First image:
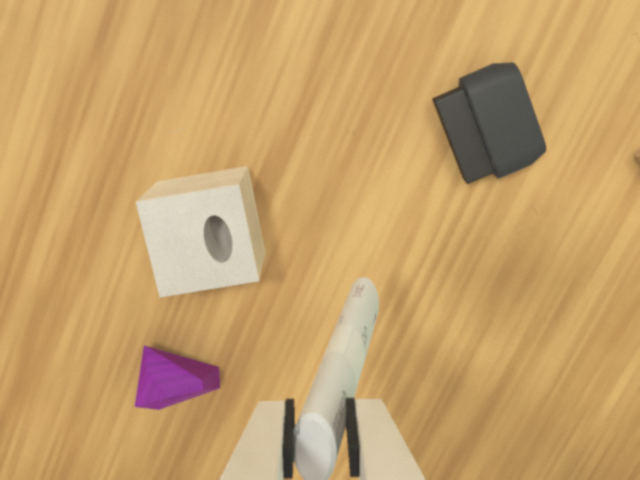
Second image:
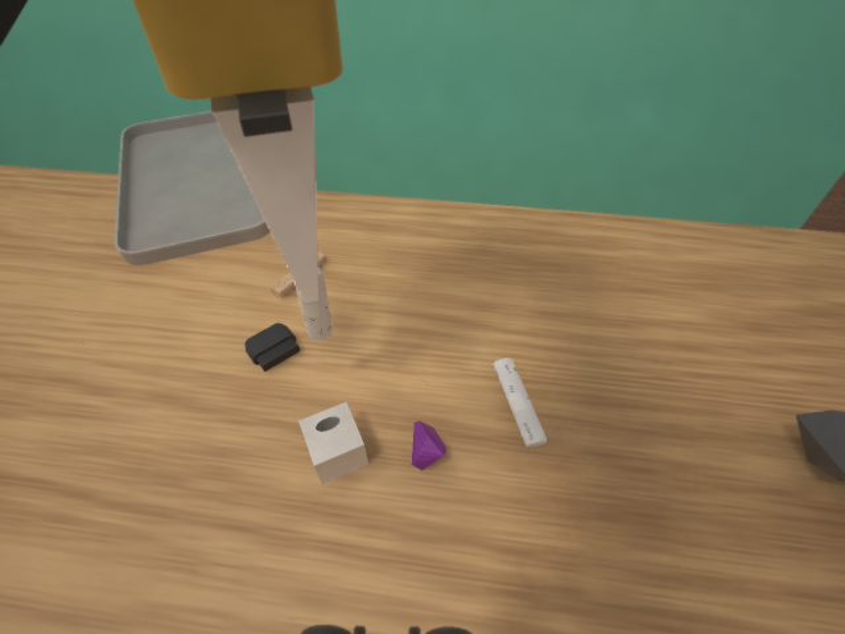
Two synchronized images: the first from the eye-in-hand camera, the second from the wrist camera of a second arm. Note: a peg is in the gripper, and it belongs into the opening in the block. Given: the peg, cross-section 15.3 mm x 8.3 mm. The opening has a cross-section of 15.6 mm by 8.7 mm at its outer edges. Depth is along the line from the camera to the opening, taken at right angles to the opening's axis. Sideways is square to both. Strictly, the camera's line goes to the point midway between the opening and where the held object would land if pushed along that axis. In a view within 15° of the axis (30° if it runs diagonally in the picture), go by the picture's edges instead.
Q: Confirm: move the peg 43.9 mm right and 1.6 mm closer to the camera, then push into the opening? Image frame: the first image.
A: No. That move goes the wrong way. Tilt the peg's rear end 11° right and 4° closer to the camera, pivoting on its tip. Turn it 9° counterclockwise, as seen from its rear end. Shift the peg 43.9 mm left and 1.6 mm closer to the camera. Then slide it straight in.
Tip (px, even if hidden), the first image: (364, 302)
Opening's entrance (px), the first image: (218, 239)
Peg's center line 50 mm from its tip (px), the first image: (330, 399)
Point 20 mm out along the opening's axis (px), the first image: (208, 259)
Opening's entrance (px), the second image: (327, 423)
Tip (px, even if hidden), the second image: (320, 334)
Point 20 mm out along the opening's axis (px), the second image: (322, 408)
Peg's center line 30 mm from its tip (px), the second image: (315, 310)
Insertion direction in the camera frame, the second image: [0.00, 0.63, 0.77]
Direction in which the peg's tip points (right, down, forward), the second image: [-0.09, 0.48, 0.87]
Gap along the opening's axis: 35.0 mm
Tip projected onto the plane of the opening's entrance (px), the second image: (329, 365)
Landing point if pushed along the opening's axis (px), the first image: (356, 261)
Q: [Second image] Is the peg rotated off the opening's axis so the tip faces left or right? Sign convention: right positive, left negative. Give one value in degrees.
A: -1
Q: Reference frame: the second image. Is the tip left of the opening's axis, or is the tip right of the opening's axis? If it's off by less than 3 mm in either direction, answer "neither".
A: Right
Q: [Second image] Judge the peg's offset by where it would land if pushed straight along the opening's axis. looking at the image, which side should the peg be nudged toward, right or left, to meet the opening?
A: left
